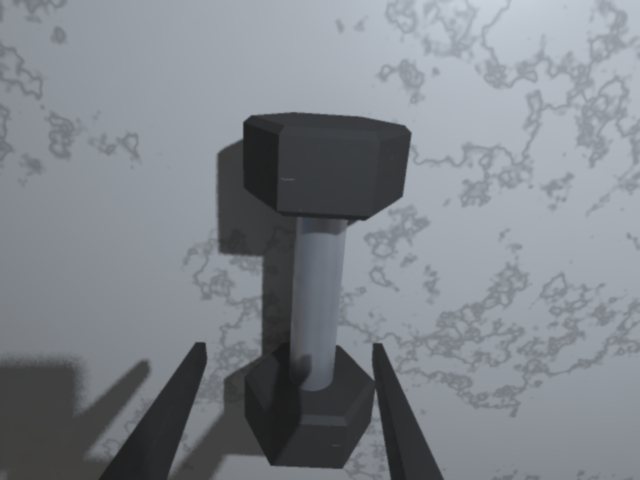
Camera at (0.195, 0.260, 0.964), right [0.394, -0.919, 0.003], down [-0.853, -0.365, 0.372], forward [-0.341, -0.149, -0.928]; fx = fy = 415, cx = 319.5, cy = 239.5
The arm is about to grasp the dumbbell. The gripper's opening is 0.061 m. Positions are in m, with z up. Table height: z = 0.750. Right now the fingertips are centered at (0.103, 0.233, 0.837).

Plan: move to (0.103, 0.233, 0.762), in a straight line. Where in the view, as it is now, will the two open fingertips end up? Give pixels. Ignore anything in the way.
(241, 263) and (355, 264)

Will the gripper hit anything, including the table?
No
